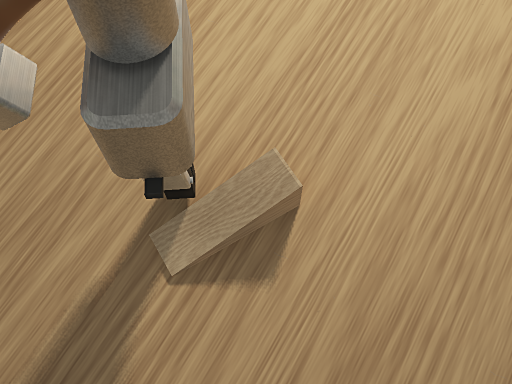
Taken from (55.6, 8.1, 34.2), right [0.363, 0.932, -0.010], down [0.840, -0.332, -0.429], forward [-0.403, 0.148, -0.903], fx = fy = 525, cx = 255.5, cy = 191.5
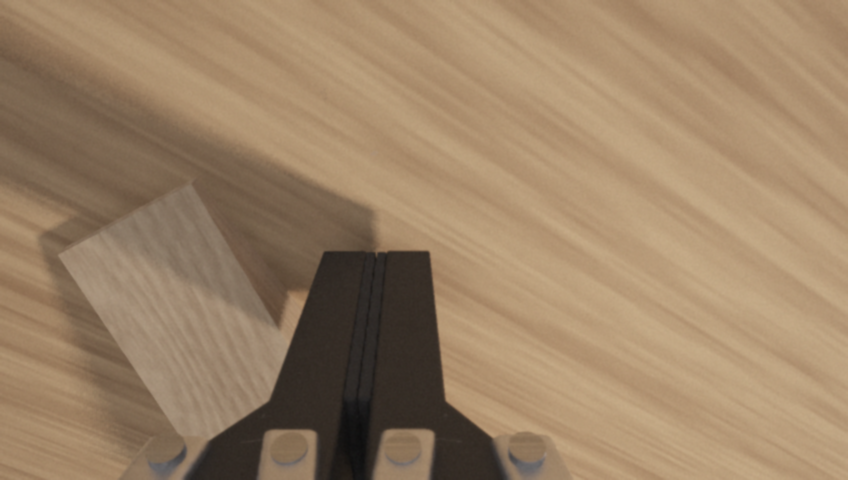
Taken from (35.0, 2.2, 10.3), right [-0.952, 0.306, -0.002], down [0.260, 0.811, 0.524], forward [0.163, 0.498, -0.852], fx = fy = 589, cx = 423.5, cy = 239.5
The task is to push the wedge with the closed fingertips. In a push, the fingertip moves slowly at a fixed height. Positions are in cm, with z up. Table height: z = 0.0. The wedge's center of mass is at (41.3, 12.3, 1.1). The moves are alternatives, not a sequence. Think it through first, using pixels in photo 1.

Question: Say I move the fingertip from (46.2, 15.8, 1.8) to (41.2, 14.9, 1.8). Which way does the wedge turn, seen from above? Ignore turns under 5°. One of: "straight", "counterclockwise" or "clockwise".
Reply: Center of mass: (242, 204)
Path: (319, 245) to (276, 185)
Looking along the push, its line passes 2.6 cm right of the center of mass.
Pushing on the right turns it counterclockwise.
Answer: counterclockwise

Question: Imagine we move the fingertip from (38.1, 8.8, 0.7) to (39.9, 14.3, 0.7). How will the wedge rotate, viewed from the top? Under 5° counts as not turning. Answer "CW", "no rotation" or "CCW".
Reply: Center of mass: (242, 204)
Path: (181, 185) to (261, 180)
Looking along the push, its line passes 2.0 cm left of the center of mass.
Pushing on the left turns it clockwise.
Answer: CW

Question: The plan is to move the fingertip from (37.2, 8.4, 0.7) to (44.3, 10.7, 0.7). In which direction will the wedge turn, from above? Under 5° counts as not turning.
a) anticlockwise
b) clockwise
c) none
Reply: Center of mass: (242, 204)
Path: (171, 176) to (235, 252)
Looking along the push, its line passes 2.5 cm right of the center of mass.
Pushing on the right turns it counterclockwise.
Answer: a

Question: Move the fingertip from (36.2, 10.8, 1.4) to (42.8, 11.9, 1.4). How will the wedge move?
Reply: Center of mass: (242, 204)
Path: (197, 150) to (244, 222)
Looking along the push, its line passes 0.6 cm right of the center of mass.
Pushing on the right turns it counterclockwise.
Answer: It slides, and turns counterclockwise by about 30° (seen from above).

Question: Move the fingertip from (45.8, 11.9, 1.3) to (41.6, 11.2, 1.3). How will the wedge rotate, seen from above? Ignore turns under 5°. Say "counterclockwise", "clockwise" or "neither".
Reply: Center of mass: (242, 204)
Path: (260, 263) to (227, 211)
Looking along the push, its line passes 1.2 cm left of the center of mass.
Pushing on the left turns it clockwise.
Answer: clockwise
